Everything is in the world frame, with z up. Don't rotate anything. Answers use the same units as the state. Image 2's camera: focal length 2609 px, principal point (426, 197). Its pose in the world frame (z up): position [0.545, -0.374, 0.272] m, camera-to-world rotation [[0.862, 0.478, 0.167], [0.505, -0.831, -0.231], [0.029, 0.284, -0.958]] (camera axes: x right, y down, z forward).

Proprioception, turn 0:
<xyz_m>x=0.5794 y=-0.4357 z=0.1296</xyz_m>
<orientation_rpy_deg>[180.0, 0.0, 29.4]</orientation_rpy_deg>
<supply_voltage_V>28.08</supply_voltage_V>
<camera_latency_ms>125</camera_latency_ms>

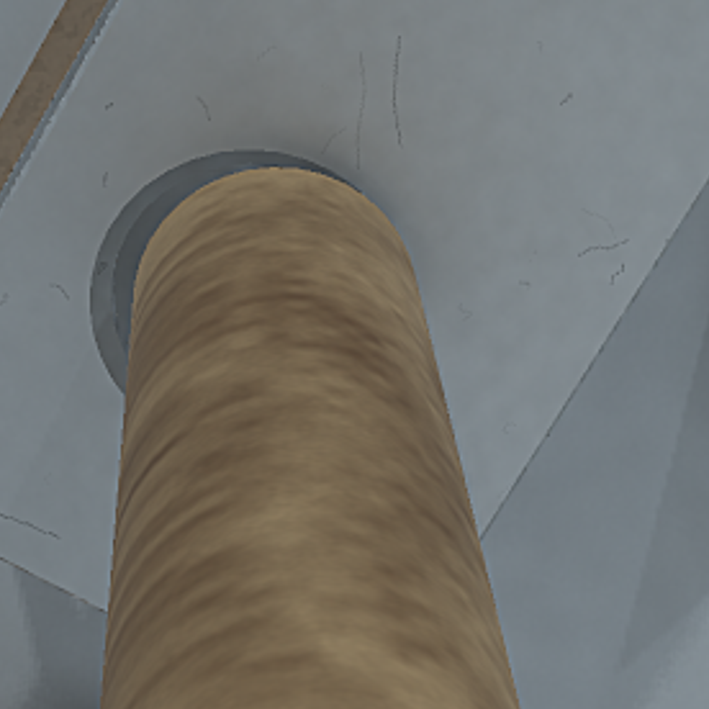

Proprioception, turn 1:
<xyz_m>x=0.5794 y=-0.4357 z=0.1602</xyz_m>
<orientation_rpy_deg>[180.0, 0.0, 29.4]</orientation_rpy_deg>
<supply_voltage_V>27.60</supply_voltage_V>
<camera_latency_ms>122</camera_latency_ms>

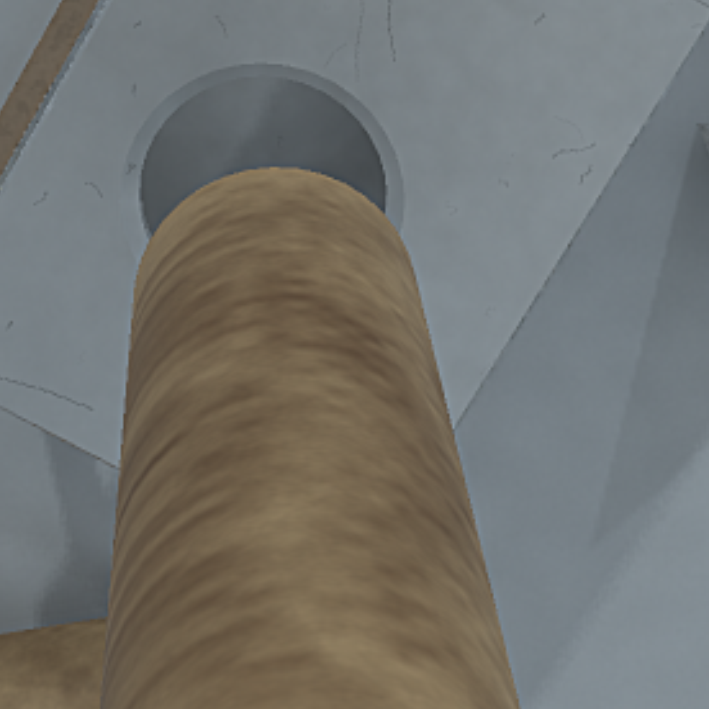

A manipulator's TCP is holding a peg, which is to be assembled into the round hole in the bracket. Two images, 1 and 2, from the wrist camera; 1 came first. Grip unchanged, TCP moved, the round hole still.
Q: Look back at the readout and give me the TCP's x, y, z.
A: x=0.5794 y=-0.4357 z=0.1602
